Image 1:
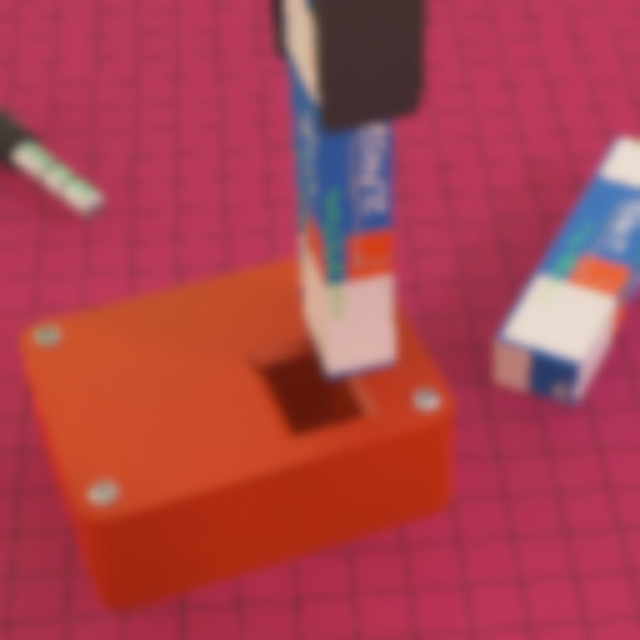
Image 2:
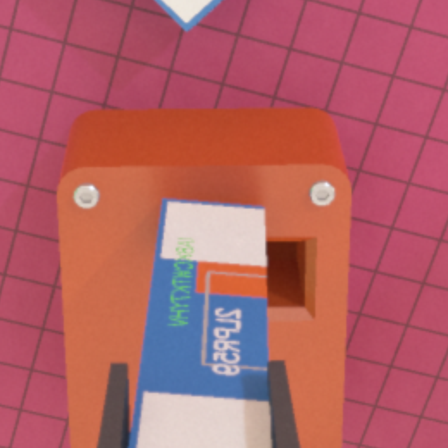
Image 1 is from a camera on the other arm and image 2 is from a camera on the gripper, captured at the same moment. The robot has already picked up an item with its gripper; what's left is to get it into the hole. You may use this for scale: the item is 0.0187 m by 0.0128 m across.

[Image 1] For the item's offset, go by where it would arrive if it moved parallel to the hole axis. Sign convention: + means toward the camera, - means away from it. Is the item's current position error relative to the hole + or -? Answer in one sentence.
The error is -.

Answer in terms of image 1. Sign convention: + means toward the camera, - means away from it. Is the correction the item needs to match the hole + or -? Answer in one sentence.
The correction is +.

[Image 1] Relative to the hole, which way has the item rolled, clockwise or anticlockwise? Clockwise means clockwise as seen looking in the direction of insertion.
Clockwise

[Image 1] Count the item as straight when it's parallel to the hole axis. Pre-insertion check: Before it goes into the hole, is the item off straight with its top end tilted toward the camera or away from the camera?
Its top end is tilted 2° away from the camera.

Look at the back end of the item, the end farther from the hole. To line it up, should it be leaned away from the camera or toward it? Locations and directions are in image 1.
Toward it

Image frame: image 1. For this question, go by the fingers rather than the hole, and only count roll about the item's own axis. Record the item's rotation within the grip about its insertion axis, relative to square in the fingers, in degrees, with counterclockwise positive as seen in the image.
-5°

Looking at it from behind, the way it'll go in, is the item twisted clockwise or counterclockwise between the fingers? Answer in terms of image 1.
clockwise

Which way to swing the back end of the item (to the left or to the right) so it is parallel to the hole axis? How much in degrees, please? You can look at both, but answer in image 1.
0°

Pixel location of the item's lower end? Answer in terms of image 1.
[348, 341]

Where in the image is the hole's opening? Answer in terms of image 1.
[312, 383]

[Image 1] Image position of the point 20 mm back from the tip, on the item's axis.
[345, 261]

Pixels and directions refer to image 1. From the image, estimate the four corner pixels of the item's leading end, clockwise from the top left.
[304, 317], [366, 305], [394, 365], [329, 379]

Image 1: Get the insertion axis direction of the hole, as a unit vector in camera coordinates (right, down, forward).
[-0.02, 0.68, 0.74]

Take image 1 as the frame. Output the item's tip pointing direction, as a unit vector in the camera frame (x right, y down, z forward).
[-0.02, 0.70, 0.71]

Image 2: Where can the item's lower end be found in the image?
[210, 232]

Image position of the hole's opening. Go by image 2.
[252, 280]

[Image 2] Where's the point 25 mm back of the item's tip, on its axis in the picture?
[206, 302]

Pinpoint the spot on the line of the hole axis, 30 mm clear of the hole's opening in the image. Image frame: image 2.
[260, 370]

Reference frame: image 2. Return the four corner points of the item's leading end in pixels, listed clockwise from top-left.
[162, 197], [264, 205], [258, 267], [158, 259]

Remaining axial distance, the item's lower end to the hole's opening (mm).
1 mm

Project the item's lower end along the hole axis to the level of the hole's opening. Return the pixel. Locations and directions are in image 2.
[210, 231]

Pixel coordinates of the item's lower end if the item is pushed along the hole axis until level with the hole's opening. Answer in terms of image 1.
[348, 343]

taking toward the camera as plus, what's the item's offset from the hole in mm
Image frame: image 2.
+11 mm
